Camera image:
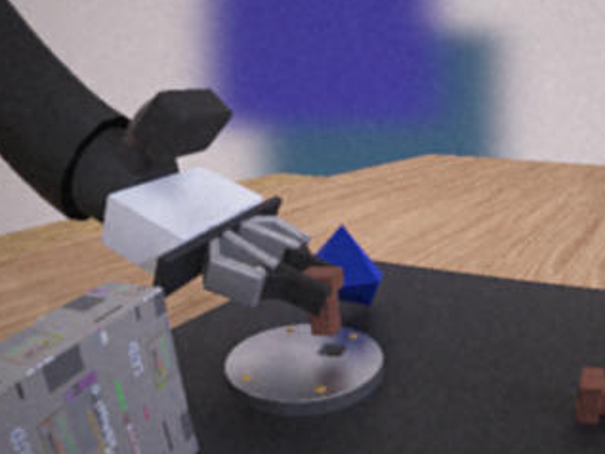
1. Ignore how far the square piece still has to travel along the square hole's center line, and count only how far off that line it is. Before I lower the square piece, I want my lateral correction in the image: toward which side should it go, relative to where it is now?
The right.
